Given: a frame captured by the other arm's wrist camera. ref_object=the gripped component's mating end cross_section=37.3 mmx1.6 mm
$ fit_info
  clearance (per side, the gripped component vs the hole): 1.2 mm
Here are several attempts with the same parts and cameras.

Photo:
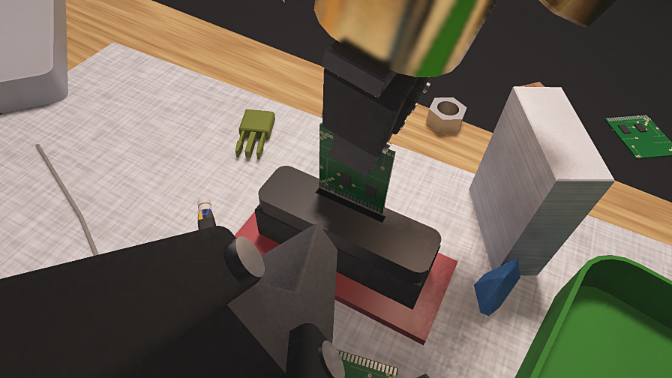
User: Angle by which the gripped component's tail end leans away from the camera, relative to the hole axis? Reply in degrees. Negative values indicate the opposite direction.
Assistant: -0.1

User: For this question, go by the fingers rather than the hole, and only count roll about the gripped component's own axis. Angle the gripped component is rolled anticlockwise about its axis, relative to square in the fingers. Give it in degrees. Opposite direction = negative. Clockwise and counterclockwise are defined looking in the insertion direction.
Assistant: 0.0

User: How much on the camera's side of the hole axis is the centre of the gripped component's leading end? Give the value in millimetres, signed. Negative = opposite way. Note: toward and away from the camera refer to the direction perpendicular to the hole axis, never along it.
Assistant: 0

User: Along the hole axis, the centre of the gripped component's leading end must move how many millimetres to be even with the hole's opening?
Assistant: 5 mm

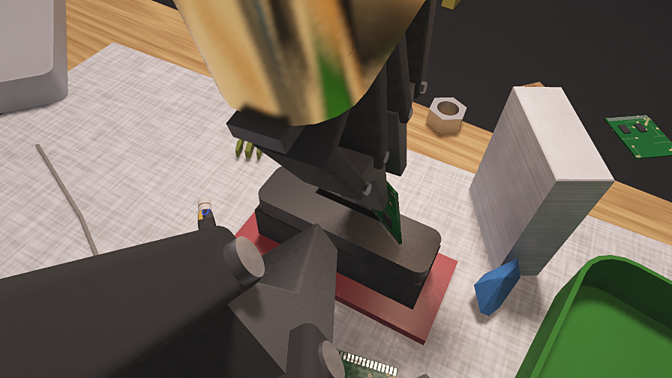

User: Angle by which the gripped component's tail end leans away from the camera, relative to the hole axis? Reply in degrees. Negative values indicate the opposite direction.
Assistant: -6.6

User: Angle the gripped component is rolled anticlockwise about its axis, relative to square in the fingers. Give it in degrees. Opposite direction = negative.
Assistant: -31.6

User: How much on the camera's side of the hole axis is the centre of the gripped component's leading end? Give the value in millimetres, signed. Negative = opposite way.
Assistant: 8

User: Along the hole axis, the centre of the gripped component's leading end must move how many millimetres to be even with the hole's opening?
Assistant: 2 mm

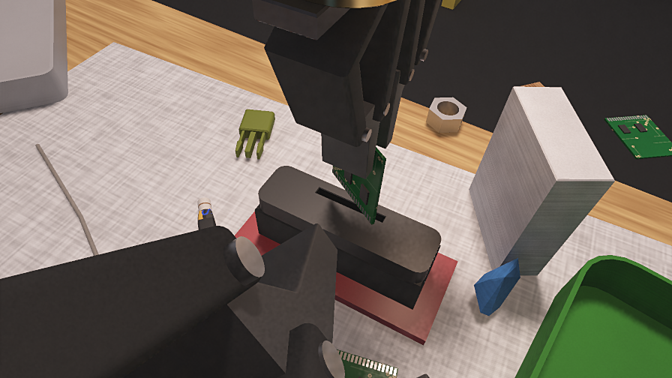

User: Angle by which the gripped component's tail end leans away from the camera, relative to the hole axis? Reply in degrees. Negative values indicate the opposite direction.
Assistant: 0.0

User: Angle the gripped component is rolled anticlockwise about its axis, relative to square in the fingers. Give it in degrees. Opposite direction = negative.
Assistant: -31.9

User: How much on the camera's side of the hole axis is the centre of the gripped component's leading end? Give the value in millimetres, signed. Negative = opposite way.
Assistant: 8

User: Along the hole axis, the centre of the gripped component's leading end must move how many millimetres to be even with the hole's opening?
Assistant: 16 mm

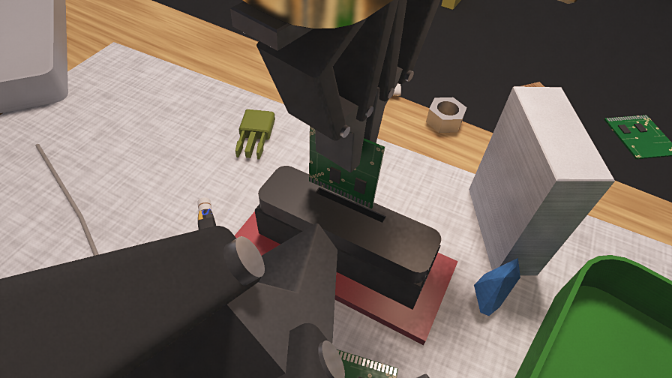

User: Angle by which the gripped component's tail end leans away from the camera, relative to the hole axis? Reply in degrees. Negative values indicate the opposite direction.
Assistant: -0.4

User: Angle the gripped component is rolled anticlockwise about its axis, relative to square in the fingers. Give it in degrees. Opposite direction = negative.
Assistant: 10.5

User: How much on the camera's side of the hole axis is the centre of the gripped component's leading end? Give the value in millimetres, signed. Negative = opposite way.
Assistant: -3

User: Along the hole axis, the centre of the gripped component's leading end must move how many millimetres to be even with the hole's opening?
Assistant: 5 mm

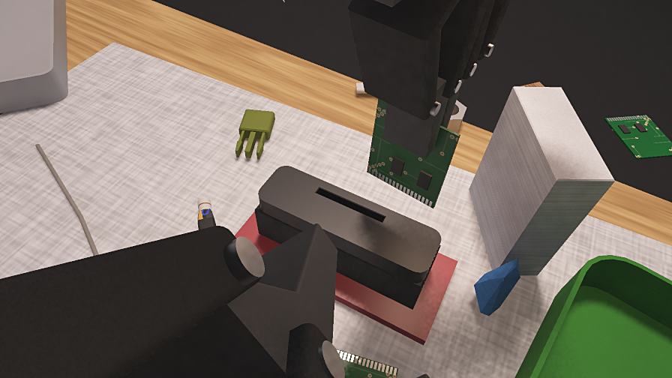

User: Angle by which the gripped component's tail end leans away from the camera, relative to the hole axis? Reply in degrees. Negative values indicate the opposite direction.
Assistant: 2.4

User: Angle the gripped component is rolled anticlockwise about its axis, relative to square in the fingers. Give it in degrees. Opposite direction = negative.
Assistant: 0.0

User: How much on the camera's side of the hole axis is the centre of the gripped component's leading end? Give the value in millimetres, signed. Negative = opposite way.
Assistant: 4

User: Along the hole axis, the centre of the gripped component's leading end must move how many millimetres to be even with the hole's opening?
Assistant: 23 mm

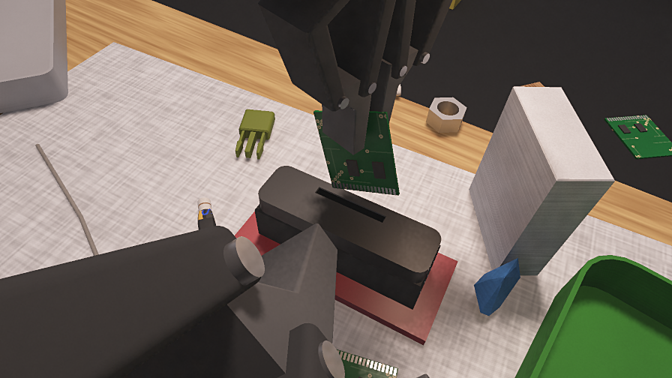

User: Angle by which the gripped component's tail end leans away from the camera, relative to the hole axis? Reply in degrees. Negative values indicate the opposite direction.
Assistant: 15.0

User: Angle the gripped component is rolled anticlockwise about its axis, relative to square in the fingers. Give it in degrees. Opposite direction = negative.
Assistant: 19.7

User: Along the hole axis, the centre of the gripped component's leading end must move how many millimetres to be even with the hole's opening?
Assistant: 12 mm

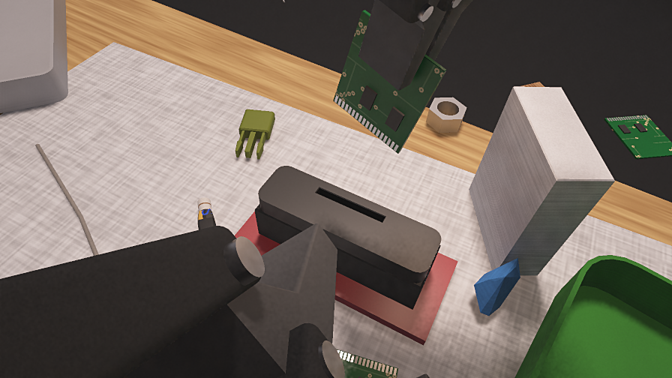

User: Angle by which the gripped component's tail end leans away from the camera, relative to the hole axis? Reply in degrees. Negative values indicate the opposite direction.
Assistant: -3.0

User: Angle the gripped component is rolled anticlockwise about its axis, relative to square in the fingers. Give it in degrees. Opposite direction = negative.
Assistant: 4.2

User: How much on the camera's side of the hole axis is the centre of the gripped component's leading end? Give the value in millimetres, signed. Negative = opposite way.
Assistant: 1

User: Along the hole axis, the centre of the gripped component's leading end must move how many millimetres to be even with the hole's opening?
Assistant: 57 mm

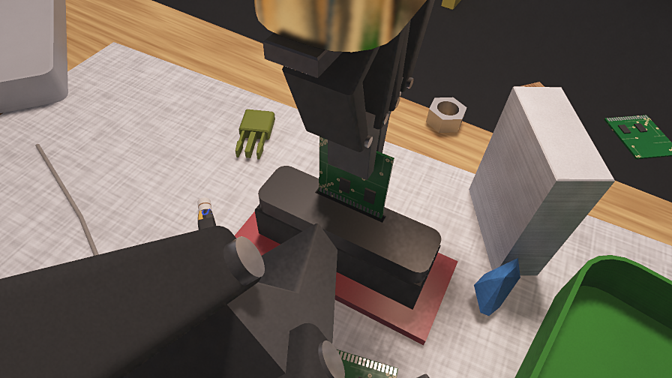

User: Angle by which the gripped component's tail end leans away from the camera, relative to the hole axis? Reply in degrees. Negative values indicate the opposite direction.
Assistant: 0.0

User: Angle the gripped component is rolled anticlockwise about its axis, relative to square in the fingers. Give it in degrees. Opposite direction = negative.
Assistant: 0.0

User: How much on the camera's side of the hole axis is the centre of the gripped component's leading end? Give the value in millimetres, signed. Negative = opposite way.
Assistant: 0

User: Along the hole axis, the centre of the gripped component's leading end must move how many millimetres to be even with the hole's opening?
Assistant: 0 mm
